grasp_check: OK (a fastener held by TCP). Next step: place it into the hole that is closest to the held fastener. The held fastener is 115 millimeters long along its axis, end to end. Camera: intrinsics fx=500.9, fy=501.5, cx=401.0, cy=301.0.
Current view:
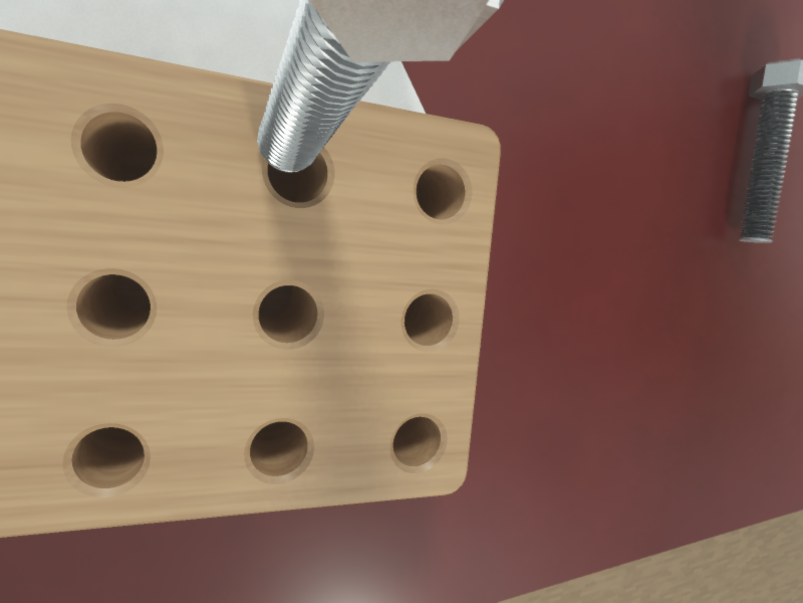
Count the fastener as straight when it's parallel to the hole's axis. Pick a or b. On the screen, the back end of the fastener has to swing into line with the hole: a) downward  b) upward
a
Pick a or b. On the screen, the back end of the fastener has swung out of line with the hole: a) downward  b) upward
b
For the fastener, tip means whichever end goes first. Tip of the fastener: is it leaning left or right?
Left.
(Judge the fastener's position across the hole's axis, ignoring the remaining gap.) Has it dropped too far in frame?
No
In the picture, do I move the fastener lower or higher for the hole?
Move it lower in the picture.
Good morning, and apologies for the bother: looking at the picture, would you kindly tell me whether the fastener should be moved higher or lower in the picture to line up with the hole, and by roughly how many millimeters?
Lower, by 8 mm
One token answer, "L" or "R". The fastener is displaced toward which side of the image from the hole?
L
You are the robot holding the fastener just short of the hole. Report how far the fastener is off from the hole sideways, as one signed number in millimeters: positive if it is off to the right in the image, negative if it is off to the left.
-4 mm
